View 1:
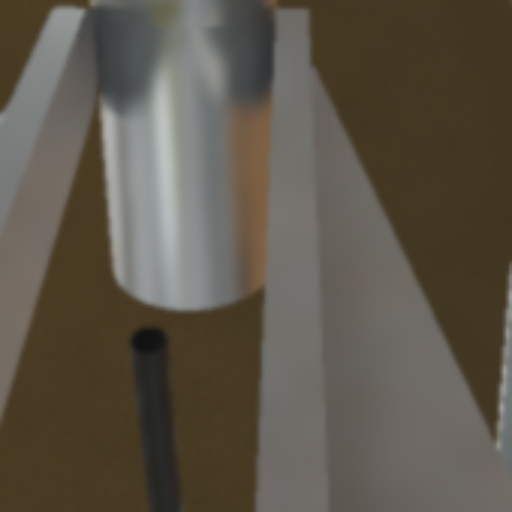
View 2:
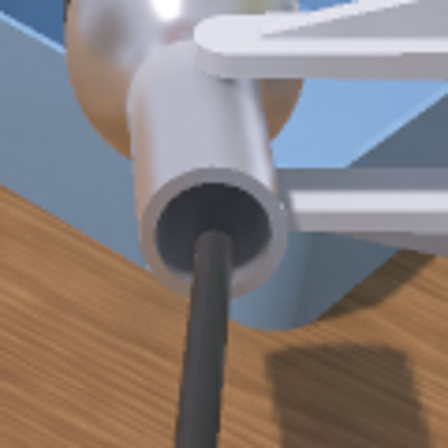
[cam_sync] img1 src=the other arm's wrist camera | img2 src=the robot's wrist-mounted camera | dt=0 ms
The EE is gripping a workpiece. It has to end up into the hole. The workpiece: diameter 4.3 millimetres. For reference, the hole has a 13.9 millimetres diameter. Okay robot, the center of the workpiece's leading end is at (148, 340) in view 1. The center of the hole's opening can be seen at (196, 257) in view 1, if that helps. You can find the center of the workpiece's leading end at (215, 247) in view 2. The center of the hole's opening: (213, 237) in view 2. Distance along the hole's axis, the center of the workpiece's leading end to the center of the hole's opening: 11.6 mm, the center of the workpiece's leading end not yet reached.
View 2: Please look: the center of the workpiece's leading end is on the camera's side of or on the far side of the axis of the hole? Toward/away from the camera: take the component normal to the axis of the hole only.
Camera's side

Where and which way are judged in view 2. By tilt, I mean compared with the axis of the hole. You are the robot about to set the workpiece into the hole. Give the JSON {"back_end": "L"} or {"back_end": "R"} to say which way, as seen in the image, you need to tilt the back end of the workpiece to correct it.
{"back_end": "R"}

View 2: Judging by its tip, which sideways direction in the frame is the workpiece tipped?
Right

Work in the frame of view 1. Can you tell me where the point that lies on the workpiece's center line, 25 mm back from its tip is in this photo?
(163, 481)

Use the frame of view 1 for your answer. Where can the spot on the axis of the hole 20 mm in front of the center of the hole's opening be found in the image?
(202, 401)

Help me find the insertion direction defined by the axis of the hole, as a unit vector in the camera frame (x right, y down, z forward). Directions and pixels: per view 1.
[0.01, -0.92, -0.40]

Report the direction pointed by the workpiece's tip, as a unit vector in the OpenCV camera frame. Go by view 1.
[0.01, -0.85, -0.52]

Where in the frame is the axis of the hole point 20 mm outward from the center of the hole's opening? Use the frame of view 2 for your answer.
(228, 337)

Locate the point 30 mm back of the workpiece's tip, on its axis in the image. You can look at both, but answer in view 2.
(198, 421)

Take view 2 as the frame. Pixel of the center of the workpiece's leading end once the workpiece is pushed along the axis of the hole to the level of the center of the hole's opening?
(207, 191)

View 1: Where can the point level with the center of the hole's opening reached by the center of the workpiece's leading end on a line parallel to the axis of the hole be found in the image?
(143, 254)

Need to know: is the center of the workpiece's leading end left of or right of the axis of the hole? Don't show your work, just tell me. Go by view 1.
Left

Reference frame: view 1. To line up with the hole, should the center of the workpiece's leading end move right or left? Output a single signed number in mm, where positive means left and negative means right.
-5.7
